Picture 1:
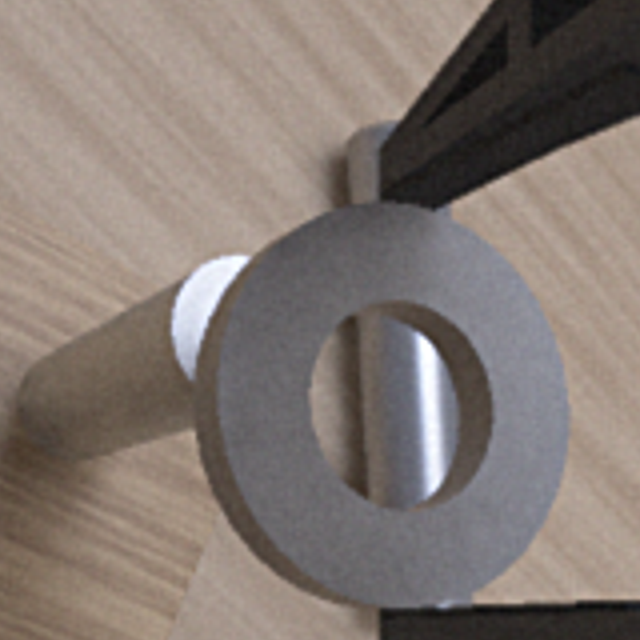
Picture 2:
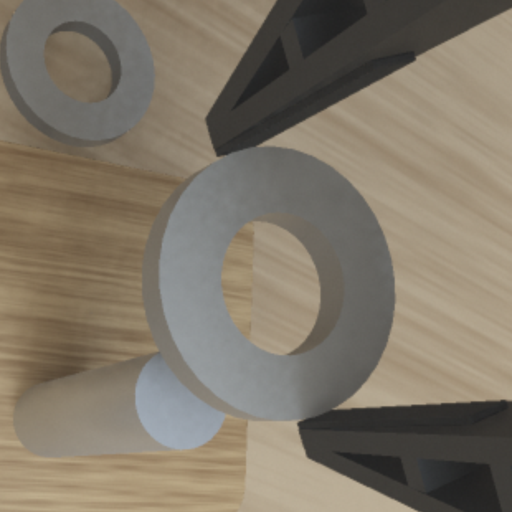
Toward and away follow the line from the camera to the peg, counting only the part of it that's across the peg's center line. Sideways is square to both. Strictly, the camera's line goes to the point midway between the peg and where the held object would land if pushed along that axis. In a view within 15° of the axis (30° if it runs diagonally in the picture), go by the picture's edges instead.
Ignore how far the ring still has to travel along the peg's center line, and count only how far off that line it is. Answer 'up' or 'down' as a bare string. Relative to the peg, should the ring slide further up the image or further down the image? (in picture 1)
up
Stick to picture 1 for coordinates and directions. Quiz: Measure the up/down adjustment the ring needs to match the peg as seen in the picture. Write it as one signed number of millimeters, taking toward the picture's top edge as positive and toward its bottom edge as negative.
+10.6 mm
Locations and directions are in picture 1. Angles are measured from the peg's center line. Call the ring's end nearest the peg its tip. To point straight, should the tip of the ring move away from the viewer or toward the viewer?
away
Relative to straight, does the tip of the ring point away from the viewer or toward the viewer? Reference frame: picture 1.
toward
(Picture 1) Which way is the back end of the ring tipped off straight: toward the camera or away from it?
The back end is tipped away from the camera.
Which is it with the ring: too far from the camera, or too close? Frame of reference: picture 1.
Too close to the camera, 4.8 mm.
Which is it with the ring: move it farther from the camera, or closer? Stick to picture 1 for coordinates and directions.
Move it farther from the camera, 4.8 mm.
